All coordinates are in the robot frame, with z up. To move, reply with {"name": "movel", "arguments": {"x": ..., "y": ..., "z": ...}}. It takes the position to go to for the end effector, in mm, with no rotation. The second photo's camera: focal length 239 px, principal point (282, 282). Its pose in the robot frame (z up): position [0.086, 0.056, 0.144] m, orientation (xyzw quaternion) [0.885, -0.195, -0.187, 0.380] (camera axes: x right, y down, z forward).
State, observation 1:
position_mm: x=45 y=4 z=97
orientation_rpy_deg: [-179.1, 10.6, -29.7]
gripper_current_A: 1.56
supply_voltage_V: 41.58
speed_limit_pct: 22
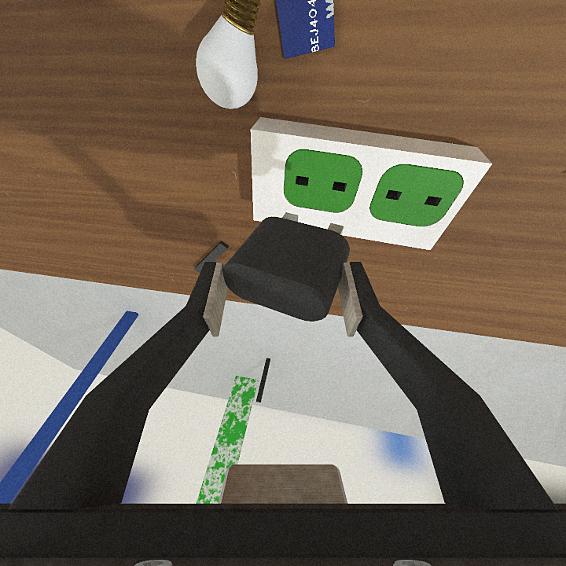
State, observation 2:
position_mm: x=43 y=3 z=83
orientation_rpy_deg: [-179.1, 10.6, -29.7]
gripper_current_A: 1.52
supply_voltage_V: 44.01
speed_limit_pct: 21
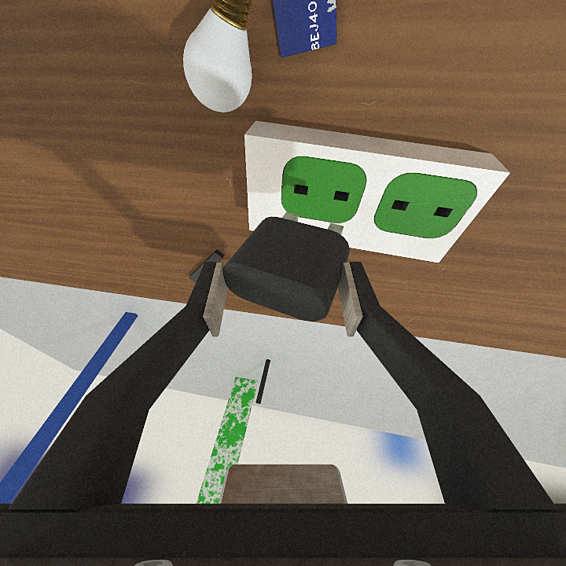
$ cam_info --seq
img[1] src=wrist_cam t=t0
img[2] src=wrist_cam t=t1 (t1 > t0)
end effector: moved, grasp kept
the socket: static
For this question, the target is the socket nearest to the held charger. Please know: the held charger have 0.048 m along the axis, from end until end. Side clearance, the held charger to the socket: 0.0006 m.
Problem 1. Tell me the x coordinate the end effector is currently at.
43 mm

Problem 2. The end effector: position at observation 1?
x=45 y=4 z=97

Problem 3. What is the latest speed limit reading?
21%

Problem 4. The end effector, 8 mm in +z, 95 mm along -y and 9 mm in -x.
{"name": "movel", "arguments": {"x": 34, "y": -92, "z": 91}}
